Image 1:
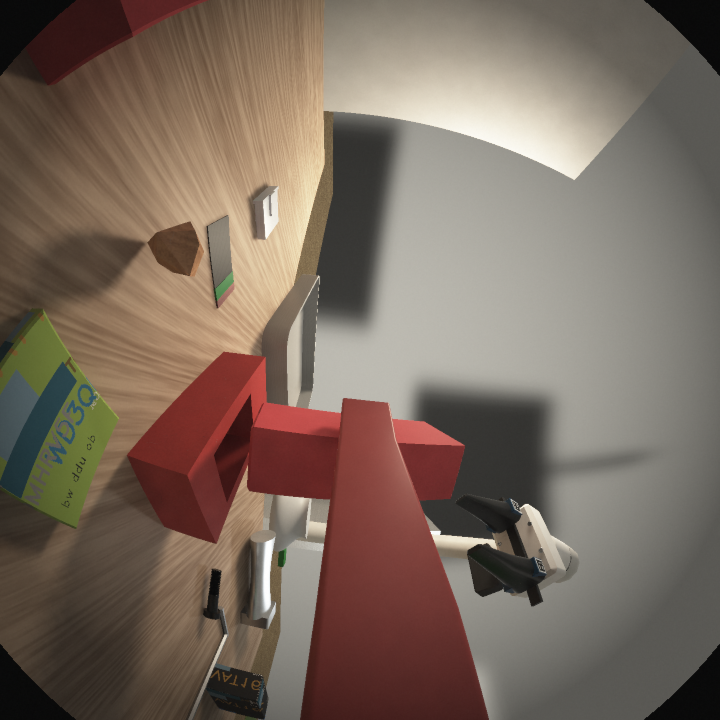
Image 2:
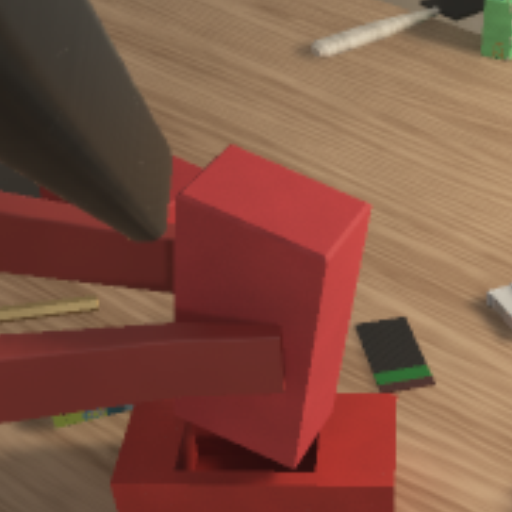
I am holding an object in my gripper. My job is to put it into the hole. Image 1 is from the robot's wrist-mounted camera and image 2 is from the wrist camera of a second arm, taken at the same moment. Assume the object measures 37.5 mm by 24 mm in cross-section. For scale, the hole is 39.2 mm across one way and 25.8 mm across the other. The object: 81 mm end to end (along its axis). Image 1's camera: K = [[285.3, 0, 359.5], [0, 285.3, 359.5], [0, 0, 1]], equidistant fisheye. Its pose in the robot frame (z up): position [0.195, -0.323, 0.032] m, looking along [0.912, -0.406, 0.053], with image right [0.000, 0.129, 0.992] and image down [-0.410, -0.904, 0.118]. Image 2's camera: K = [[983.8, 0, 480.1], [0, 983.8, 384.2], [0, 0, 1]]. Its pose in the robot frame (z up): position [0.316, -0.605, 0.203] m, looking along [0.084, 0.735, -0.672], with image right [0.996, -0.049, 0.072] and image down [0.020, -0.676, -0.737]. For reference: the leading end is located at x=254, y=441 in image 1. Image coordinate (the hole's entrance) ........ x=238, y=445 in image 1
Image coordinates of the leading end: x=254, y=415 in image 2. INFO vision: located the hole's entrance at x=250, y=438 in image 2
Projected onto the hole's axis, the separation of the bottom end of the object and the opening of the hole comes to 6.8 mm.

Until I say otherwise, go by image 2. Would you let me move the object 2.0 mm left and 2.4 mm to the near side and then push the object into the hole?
No. Tilt the object's back end 7° left and 9° to the far side, pivoting on its leading end. Turn it 22° counterclockwise, as seen from its back end. Then make that move, and push it straight in.

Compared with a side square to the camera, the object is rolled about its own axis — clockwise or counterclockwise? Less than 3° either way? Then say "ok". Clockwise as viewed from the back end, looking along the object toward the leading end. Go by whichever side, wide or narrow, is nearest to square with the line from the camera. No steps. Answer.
Clockwise

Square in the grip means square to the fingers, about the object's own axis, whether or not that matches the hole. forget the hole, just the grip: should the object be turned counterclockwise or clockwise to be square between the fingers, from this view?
counterclockwise

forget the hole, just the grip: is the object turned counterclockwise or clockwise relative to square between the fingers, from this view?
clockwise
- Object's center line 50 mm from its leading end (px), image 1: x=376, y=454
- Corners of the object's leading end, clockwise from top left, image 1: x=261, y=404, x=257, y=450, x=246, y=487, x=251, y=428
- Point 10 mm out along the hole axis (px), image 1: x=261, y=450
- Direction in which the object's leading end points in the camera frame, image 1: [-0.96, -0.16, -0.24]
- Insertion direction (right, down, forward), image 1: [-0.99, -0.12, -0.05]
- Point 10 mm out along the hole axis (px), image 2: x=247, y=413
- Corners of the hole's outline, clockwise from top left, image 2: x=189, y=406, x=321, y=408, x=315, y=472, x=173, y=470
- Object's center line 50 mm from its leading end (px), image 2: x=267, y=292
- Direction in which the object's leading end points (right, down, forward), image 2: [-0.23, 0.64, 0.73]
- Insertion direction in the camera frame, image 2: [-0.07, 0.74, 0.67]
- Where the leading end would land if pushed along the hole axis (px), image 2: x=256, y=431
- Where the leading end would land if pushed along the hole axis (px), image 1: x=238, y=438

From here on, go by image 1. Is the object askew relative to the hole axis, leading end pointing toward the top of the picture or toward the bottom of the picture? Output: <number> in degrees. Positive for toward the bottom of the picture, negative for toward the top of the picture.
1
